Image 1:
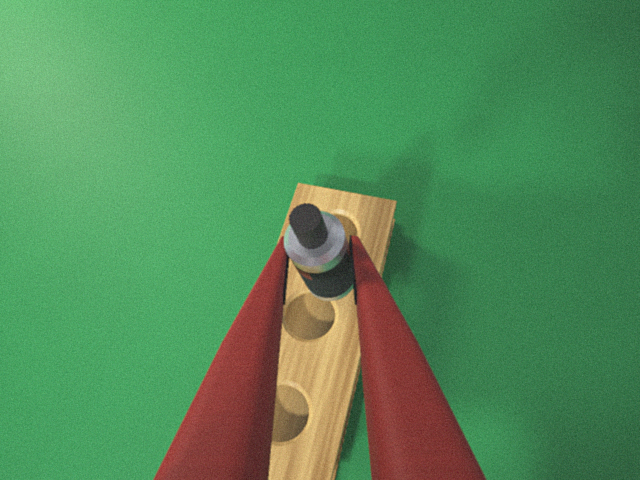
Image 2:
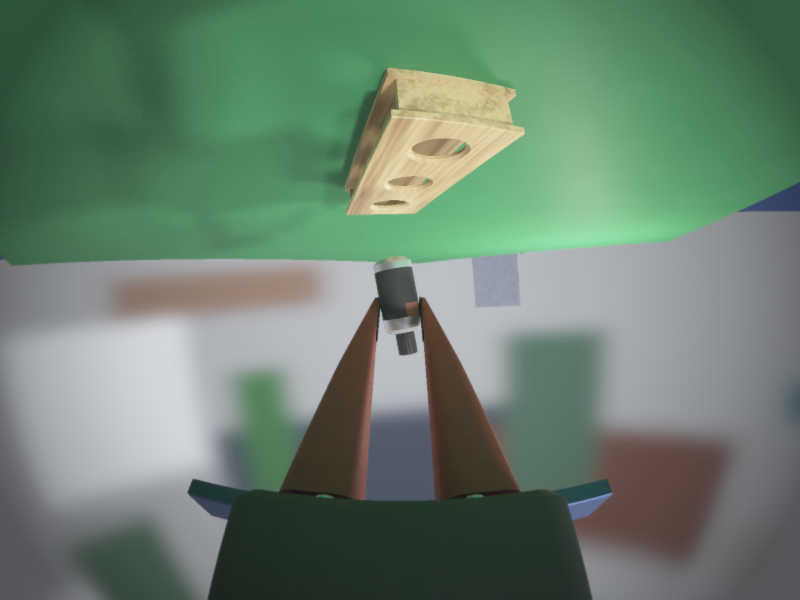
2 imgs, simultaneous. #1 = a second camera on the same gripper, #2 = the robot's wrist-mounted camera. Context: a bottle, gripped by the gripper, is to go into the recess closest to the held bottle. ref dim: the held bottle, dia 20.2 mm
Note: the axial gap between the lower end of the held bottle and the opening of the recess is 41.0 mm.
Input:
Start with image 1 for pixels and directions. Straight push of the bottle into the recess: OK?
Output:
Not yet. Swing the bottle's tail end 6° right, pivoting on its leading end. Move the bottle 12.3 mm left and 2.5 mm to the far side. Then slide it straight in.
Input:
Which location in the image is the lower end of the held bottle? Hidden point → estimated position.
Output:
(331, 278)
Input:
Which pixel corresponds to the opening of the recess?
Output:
(309, 314)
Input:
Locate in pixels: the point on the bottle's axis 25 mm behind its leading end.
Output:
(320, 252)
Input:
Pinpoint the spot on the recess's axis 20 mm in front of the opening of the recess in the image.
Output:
(305, 298)
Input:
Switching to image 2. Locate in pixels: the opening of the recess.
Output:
(408, 184)
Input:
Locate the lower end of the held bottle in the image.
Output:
(391, 259)
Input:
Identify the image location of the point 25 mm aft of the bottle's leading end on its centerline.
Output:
(399, 306)
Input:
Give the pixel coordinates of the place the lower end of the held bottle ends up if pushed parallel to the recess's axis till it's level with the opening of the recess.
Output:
(385, 186)
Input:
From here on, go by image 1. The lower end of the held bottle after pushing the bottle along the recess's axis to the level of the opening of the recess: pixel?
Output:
(336, 313)
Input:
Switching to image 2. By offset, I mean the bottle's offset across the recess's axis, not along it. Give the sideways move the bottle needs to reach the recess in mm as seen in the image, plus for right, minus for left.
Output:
+12.5 mm
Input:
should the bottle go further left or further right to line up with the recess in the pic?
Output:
further right
